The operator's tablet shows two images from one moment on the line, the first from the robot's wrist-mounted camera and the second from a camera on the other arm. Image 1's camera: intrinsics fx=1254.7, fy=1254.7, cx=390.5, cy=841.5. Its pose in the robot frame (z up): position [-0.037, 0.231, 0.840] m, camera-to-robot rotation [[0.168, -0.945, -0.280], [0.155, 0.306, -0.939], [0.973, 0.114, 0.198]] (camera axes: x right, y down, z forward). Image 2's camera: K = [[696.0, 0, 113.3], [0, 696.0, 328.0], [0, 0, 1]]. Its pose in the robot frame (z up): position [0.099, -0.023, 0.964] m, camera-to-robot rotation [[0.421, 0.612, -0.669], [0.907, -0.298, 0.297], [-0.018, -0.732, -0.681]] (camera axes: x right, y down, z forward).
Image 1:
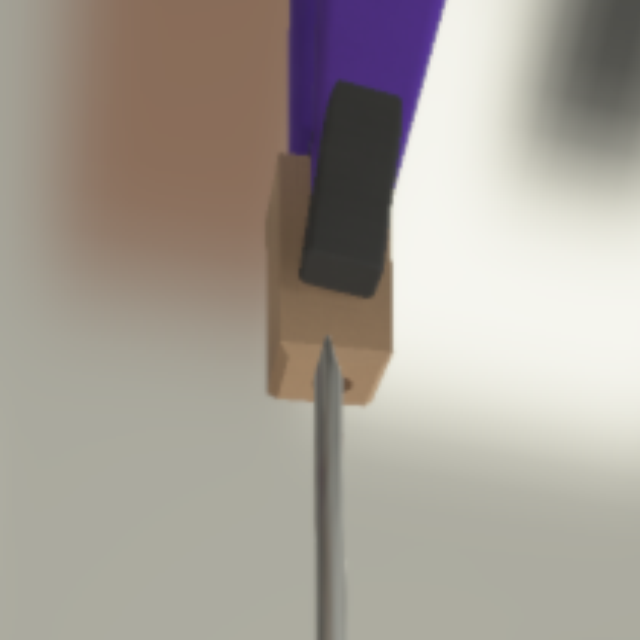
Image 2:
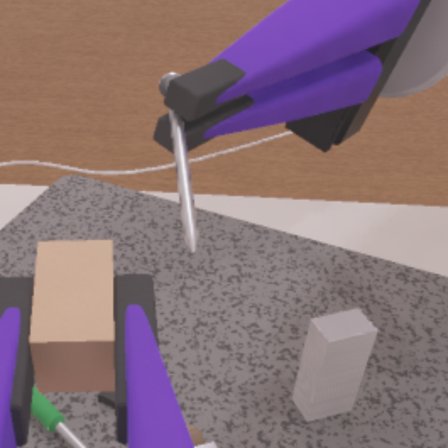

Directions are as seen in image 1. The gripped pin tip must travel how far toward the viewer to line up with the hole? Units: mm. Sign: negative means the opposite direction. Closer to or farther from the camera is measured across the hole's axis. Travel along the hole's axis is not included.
-30.0

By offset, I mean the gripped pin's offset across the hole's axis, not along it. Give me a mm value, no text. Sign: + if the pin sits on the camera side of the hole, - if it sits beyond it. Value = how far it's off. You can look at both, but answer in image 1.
30.0

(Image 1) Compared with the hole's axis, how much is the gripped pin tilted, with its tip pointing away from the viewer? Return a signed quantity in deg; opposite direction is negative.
0

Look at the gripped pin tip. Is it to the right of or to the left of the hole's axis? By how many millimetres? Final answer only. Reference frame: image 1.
0.5 mm left

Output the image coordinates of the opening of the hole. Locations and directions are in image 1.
(331, 384)

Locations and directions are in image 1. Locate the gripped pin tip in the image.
(327, 336)

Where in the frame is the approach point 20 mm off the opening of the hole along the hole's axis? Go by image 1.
(332, 507)

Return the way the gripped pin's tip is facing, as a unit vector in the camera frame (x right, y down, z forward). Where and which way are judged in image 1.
[-0.02, -0.99, 0.11]

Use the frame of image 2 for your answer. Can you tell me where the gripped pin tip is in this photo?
(193, 253)

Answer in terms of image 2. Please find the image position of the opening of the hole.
(74, 261)

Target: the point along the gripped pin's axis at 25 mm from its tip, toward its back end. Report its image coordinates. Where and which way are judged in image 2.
(185, 191)

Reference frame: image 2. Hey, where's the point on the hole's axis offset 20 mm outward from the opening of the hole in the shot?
(76, 208)

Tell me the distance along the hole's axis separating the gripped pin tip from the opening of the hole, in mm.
8.1

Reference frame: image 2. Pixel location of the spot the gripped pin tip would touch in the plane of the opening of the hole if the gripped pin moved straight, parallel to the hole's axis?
(196, 275)

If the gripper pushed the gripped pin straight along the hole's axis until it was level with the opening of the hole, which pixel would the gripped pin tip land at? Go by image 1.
(326, 278)

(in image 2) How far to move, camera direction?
6.8 mm toward the camera.

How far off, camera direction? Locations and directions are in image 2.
6.8 mm too far from the camera.
